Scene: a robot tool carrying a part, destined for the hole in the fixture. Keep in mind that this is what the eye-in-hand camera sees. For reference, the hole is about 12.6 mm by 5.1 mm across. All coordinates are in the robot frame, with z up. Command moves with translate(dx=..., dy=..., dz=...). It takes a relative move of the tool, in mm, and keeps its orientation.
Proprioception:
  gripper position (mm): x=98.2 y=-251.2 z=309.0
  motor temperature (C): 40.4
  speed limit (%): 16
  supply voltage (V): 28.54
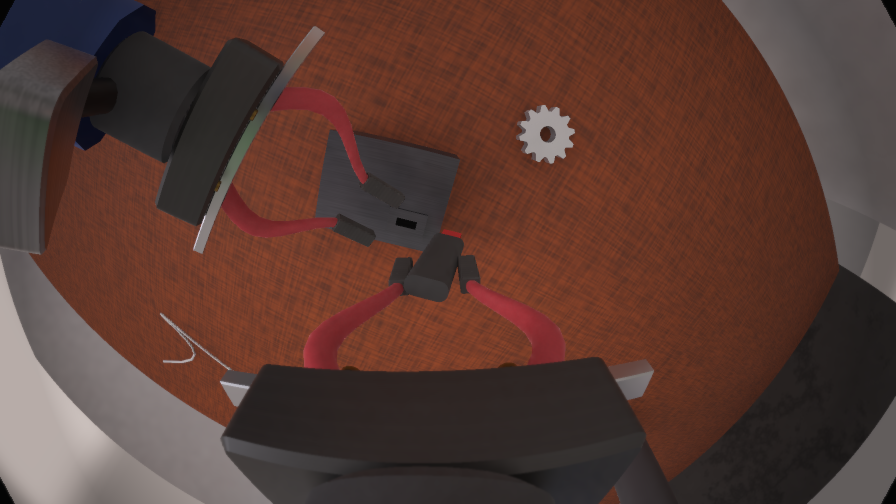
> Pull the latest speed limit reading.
16%
